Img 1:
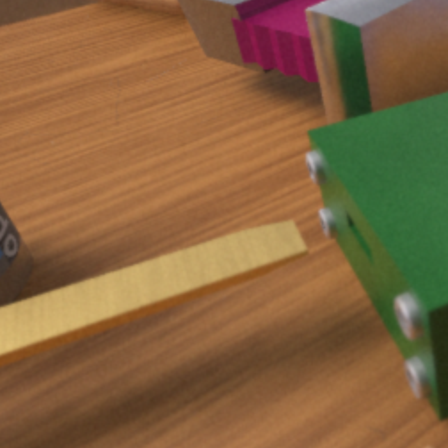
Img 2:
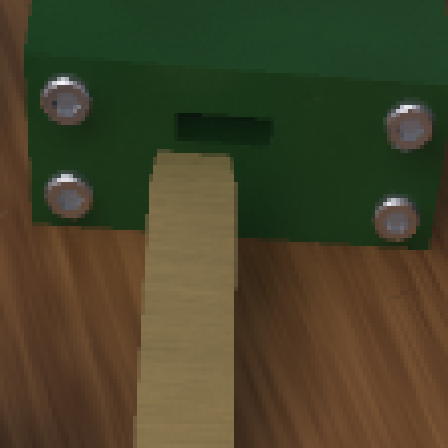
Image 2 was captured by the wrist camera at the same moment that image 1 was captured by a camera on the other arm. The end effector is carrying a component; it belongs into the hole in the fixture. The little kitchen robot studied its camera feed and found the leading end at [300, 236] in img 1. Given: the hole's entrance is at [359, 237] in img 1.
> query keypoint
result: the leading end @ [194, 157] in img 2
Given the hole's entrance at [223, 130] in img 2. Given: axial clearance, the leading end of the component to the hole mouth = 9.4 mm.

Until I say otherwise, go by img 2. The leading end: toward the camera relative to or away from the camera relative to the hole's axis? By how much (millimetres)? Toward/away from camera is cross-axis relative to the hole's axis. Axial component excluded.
1.4 mm toward

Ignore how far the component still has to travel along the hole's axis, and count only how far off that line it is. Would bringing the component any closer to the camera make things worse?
Yes

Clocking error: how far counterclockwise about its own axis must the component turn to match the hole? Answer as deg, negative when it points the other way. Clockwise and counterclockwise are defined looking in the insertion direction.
0.0

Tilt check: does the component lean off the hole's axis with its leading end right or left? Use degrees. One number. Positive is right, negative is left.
0.0

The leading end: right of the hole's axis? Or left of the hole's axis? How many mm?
3.9 mm left

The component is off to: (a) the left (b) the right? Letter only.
a
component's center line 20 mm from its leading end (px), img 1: [182, 275]
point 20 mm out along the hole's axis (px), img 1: [246, 275]
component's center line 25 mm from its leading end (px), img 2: [190, 270]
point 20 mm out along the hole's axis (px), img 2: [222, 215]
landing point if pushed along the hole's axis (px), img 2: [195, 119]
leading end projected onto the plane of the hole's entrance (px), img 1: [350, 220]
